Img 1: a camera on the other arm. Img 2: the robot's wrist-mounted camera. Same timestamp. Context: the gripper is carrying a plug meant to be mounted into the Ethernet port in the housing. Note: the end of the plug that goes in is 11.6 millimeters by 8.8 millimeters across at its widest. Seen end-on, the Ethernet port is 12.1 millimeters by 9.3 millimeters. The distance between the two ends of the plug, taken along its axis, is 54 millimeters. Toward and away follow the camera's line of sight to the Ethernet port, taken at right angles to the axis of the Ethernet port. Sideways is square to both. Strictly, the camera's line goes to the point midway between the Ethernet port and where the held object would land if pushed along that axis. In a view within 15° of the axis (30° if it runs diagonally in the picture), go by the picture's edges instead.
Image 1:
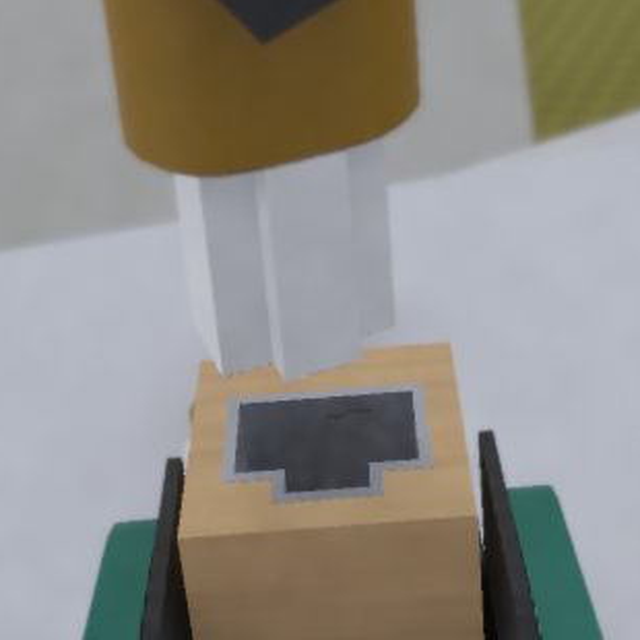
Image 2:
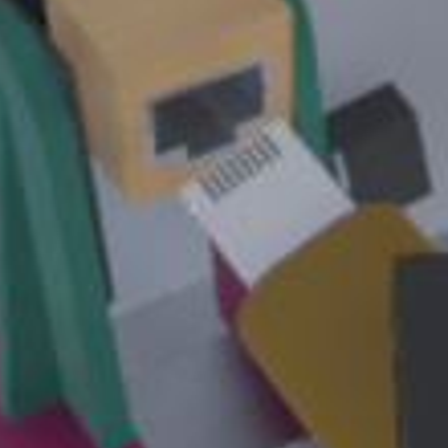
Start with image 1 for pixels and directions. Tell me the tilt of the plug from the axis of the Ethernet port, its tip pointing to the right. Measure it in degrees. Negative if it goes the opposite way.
-0.4
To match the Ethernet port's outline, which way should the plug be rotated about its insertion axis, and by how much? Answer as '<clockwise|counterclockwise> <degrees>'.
clockwise 20.6
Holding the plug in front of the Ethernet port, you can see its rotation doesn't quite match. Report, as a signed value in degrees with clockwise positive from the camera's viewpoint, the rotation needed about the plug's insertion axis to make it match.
+20.6 degrees
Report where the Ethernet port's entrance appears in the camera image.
[326, 431]
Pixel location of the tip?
[293, 326]
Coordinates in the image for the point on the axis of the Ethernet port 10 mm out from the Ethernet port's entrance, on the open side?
[313, 305]
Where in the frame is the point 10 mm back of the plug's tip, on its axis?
[280, 191]
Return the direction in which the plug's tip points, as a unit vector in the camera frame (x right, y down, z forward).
[0.07, 0.92, 0.38]
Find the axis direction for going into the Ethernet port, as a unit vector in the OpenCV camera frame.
[0.07, 0.92, 0.38]
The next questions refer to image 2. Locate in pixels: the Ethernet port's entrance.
[209, 109]
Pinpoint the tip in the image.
[239, 171]
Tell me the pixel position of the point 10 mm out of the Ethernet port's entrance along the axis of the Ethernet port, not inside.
[259, 172]
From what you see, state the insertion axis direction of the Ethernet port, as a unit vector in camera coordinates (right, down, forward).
[-0.54, -0.61, 0.58]
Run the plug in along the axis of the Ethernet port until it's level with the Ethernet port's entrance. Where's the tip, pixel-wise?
[196, 116]
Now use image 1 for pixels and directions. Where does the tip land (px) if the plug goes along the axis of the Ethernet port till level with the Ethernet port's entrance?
[305, 435]
